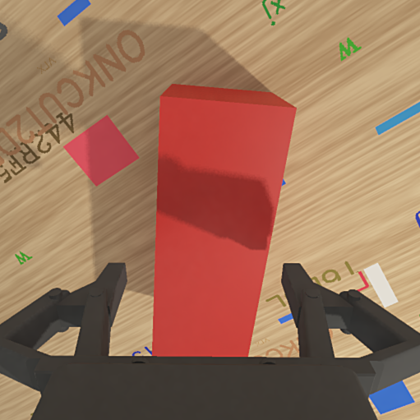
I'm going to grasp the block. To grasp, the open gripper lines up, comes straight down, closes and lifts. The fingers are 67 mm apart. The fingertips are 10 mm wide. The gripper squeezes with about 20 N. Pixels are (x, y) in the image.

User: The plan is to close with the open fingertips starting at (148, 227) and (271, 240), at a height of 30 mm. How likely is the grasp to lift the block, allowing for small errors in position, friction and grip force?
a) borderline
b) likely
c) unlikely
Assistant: b
